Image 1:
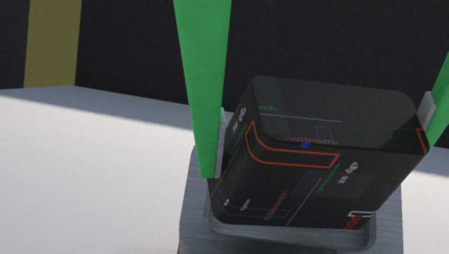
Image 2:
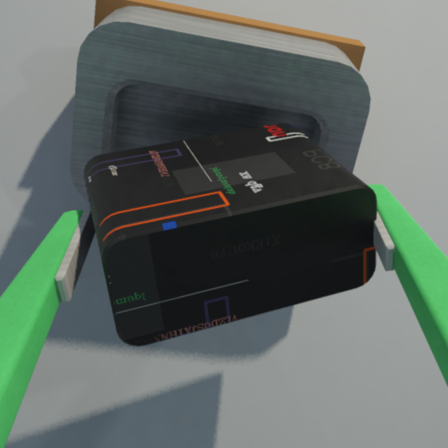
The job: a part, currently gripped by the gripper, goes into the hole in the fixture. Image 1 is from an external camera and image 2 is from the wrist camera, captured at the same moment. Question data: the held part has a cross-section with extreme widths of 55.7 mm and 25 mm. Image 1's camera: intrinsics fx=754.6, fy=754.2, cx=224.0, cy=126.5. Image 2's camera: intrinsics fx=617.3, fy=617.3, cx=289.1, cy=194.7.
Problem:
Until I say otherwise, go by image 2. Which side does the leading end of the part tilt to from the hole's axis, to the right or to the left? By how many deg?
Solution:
Left, 16 degrees
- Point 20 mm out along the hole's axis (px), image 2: (214, 176)
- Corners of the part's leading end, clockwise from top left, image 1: (205, 162), (348, 172), (365, 229), (214, 223)
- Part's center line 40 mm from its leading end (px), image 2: (246, 254)
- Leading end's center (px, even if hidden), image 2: (200, 182)
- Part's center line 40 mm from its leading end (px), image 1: (336, 123)

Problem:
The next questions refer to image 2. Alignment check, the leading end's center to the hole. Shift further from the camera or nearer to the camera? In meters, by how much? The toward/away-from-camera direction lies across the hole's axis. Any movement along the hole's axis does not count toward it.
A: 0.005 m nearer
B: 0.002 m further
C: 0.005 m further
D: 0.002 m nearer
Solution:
A

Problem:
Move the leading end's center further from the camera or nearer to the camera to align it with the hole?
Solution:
Nearer
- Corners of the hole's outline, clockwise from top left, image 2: (114, 83), (326, 119), (305, 204), (106, 174)

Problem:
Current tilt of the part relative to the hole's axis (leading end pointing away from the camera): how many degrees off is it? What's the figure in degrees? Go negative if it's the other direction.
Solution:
3

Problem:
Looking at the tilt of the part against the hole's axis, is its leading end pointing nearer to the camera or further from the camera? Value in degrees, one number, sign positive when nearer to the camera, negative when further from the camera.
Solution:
-3
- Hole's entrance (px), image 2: (215, 147)
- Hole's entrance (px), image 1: (290, 206)
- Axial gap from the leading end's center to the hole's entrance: 0.014 m
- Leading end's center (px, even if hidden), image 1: (285, 196)
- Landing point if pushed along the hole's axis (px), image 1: (281, 217)

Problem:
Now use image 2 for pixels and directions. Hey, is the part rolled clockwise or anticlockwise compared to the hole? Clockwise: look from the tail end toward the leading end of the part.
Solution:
Anticlockwise
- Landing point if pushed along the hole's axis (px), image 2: (202, 162)
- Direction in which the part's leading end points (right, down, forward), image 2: [-0.36, -0.39, 0.85]
